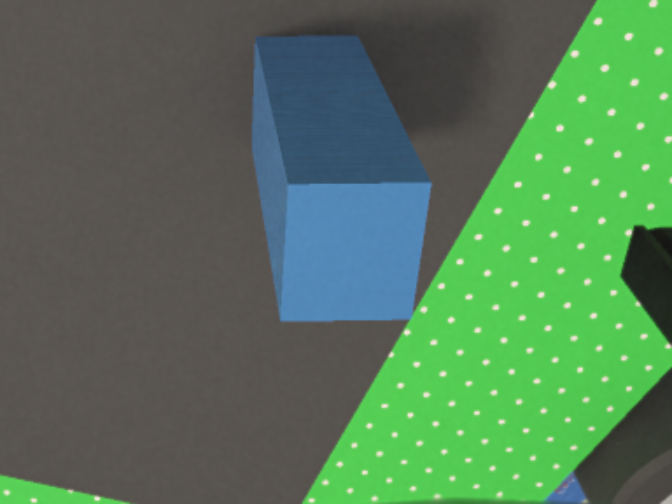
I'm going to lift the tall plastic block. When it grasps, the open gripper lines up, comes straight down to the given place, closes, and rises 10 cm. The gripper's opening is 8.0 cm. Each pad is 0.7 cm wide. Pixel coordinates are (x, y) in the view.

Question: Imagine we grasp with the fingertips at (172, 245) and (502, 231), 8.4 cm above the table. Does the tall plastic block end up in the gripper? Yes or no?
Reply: Yes
